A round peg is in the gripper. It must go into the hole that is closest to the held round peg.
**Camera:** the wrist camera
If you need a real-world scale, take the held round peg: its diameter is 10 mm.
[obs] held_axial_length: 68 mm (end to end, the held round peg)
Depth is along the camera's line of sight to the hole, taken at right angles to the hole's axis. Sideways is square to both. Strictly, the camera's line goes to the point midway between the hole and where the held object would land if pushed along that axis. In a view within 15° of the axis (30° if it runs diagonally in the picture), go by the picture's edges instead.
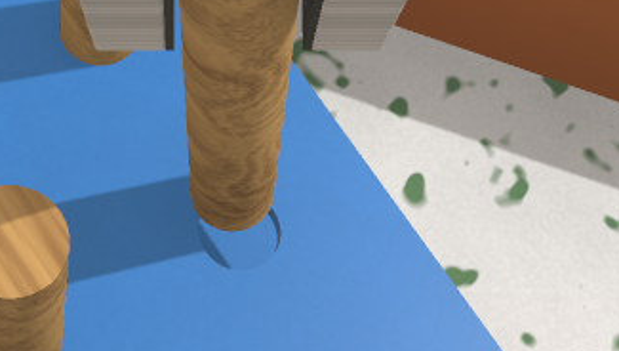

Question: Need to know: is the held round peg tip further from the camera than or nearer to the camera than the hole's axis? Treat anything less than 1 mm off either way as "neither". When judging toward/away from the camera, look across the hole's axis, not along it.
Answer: further

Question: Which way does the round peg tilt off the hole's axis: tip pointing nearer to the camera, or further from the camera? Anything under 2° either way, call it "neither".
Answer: further

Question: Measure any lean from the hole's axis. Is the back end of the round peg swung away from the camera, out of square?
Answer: No

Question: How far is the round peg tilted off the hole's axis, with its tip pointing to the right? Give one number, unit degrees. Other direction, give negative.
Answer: 7

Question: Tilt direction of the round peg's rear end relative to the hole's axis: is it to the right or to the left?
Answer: left

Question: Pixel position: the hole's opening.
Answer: (239, 230)

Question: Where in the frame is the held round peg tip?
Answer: (232, 191)

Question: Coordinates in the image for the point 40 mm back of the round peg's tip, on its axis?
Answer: (237, 38)

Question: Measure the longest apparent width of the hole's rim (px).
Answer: 83 px

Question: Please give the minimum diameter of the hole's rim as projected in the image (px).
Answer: 77 px

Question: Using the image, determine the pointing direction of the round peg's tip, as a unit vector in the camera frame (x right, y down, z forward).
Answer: [0.02, 0.25, 0.97]

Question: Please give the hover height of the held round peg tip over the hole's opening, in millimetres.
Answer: 5 mm

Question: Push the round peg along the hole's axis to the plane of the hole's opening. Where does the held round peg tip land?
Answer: (226, 205)
